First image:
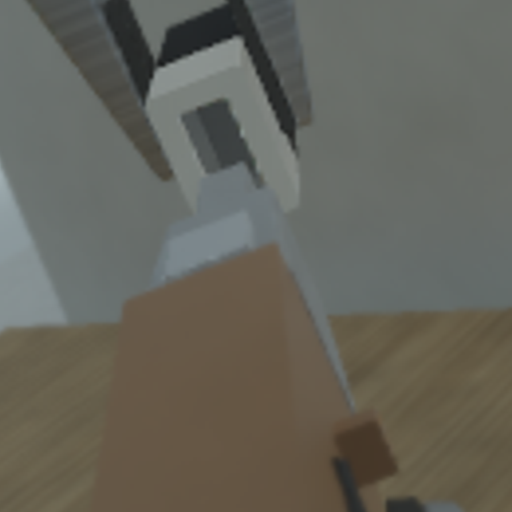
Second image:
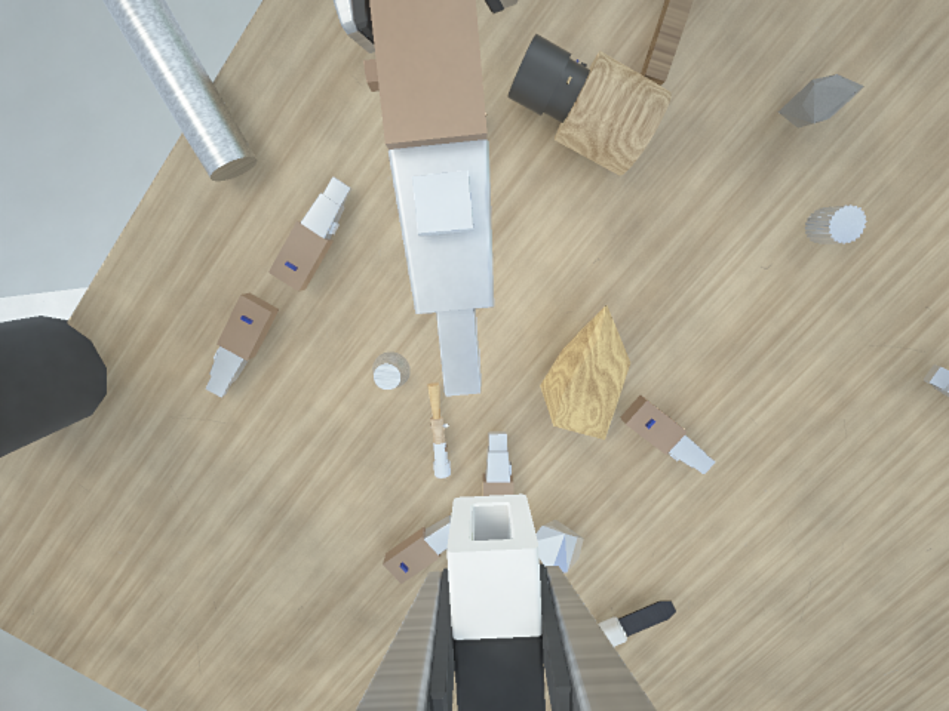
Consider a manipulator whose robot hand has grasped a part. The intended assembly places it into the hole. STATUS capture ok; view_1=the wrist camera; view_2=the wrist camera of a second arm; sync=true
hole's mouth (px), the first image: (222, 154)
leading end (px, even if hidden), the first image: (243, 218)
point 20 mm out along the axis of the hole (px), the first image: (217, 219)
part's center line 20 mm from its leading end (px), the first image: (247, 303)
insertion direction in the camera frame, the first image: [0.02, -0.19, 0.98]
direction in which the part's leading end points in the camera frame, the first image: [-0.01, -0.18, 0.98]
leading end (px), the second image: (464, 388)
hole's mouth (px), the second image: (491, 519)
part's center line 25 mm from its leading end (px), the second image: (449, 227)
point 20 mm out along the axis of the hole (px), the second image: (484, 399)
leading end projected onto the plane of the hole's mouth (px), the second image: (472, 519)
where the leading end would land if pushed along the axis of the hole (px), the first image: (245, 147)
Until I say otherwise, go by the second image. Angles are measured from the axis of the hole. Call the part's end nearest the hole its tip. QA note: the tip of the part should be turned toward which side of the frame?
Left
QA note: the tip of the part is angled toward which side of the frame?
Right
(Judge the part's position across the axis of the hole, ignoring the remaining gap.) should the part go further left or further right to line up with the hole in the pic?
further right
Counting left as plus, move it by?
-3 mm
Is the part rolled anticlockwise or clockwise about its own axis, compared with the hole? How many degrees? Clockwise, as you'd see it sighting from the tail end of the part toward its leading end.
1° clockwise
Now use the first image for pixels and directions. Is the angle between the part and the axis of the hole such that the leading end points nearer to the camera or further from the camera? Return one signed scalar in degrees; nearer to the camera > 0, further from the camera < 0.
-1
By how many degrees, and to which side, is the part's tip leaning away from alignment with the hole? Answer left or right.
2 degrees, left
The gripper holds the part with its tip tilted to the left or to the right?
The tip is tilted to the left.
